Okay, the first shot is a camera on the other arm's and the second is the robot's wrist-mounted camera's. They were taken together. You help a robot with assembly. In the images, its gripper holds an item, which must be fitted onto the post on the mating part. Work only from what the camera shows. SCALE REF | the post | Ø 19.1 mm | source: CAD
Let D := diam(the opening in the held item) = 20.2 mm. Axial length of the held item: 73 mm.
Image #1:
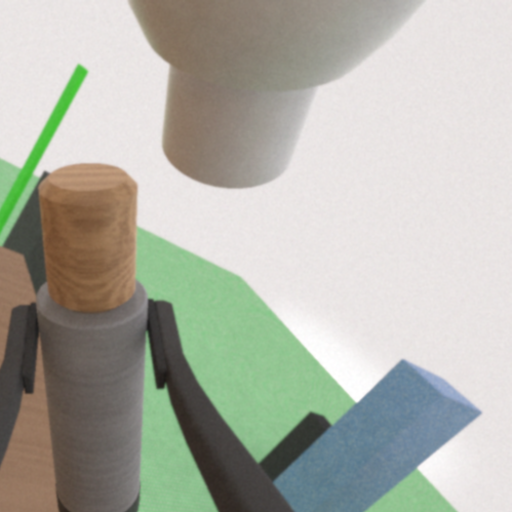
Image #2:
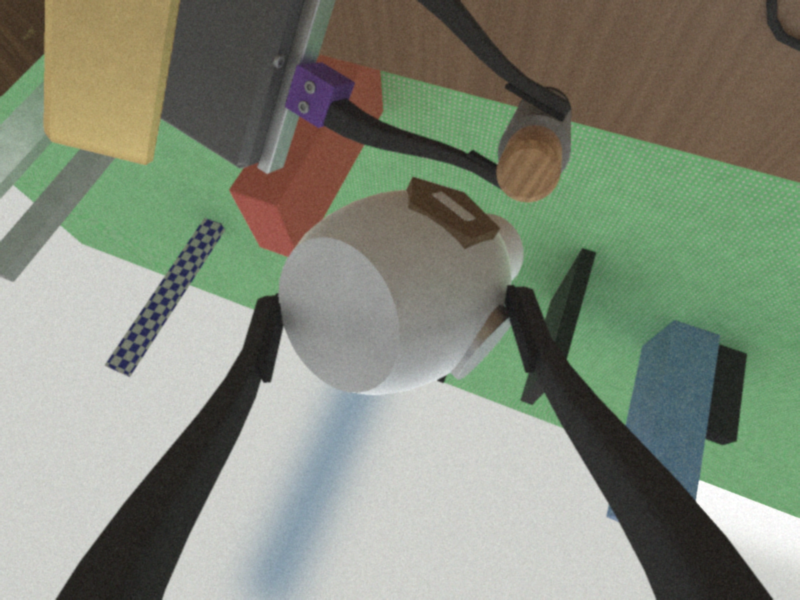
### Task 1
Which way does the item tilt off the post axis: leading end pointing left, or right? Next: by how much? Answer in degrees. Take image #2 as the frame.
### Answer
20.3° right
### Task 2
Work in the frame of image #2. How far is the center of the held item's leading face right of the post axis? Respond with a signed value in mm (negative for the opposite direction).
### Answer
-4.6
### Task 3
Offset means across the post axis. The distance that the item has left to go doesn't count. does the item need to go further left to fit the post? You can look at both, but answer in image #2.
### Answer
no
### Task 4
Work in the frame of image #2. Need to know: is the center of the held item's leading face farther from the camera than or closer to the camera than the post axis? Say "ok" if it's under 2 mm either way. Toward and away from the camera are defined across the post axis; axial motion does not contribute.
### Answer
Farther
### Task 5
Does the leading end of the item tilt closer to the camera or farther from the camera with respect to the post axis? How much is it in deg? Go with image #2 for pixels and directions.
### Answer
6.3° farther
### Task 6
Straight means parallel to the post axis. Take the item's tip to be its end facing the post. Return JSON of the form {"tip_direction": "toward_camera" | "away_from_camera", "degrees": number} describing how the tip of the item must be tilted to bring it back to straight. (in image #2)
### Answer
{"tip_direction": "toward_camera", "degrees": 6.3}
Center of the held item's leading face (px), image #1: (226, 144)
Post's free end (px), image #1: (88, 176)
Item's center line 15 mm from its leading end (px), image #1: (243, 69)
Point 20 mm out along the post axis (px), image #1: (84, 60)
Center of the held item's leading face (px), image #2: (487, 251)
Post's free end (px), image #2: (527, 174)
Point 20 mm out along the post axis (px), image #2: (522, 194)
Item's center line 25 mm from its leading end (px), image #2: (449, 267)
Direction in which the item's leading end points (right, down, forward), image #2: [0.58, -0.27, 0.77]
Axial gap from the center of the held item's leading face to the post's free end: 4.5 mm
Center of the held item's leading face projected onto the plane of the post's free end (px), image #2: (489, 245)
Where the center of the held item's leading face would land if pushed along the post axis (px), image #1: (223, 168)
